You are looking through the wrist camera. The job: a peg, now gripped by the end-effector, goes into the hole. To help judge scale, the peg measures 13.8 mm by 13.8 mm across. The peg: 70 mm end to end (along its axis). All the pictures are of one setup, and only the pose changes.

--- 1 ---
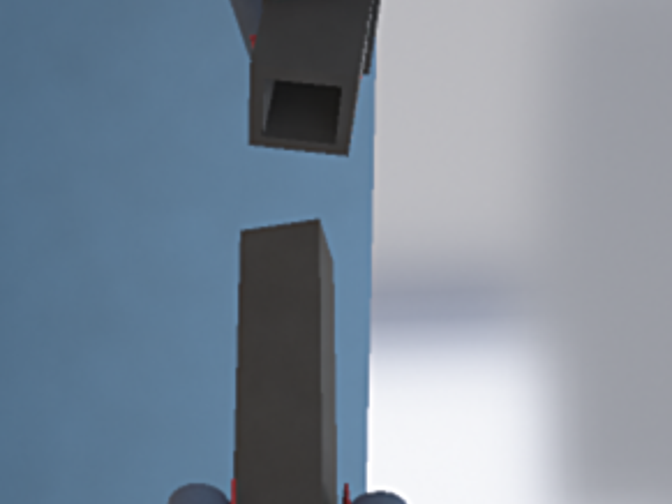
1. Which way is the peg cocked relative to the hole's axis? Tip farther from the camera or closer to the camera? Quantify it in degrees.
4 deg closer
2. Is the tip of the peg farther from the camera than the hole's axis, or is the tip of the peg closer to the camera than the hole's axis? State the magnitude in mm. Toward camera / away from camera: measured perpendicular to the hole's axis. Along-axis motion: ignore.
3.4 mm farther
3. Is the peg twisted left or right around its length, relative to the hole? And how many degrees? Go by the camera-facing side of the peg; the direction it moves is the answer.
14 deg left
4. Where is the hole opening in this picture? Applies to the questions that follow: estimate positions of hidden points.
(300, 112)

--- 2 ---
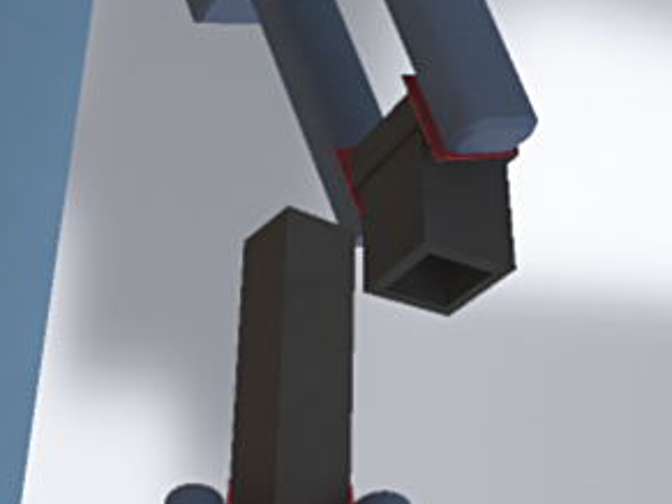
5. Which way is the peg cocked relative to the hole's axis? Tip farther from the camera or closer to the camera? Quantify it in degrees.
3 deg closer
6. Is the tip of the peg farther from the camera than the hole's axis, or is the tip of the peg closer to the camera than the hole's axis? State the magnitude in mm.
18.3 mm closer
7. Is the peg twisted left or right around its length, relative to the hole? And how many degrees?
5 deg right
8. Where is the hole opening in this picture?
(437, 281)

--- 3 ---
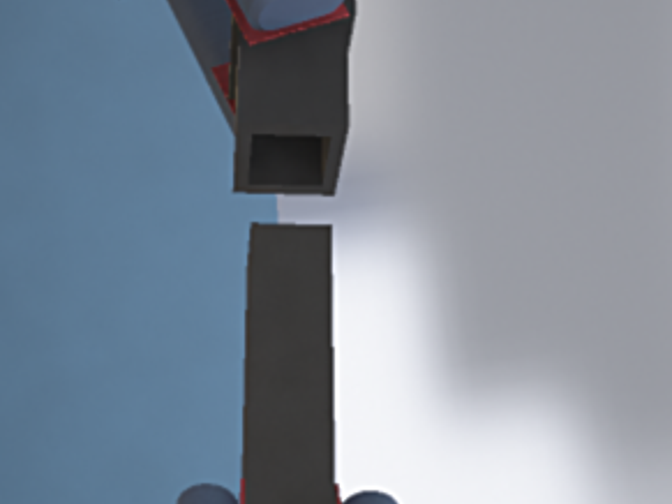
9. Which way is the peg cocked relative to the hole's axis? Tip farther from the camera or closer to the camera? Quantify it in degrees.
0 deg
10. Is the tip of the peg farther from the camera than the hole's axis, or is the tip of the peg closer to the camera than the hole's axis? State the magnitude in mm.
0.0 mm
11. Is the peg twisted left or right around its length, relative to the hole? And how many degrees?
0 deg
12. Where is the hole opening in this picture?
(288, 161)

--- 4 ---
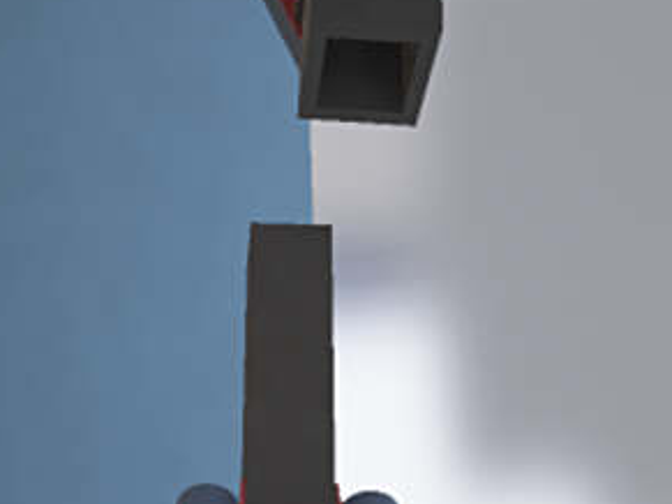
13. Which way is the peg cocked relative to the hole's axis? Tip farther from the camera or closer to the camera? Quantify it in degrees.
4 deg closer
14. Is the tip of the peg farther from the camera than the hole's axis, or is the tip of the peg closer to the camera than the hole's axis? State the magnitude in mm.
26.4 mm farther
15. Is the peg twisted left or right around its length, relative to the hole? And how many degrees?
0 deg
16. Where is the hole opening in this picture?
(365, 76)
